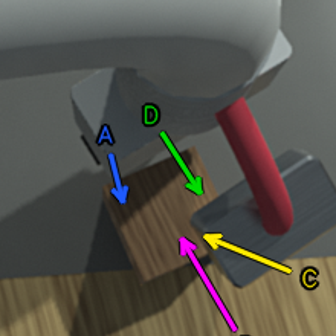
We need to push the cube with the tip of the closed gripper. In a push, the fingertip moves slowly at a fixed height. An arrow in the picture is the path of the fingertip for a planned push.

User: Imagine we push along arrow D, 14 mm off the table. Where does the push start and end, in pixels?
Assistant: From (162, 133) to (199, 192)

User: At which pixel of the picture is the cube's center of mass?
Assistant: (166, 217)

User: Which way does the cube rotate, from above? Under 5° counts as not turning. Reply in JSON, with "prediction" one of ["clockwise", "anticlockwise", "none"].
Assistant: {"prediction": "clockwise"}
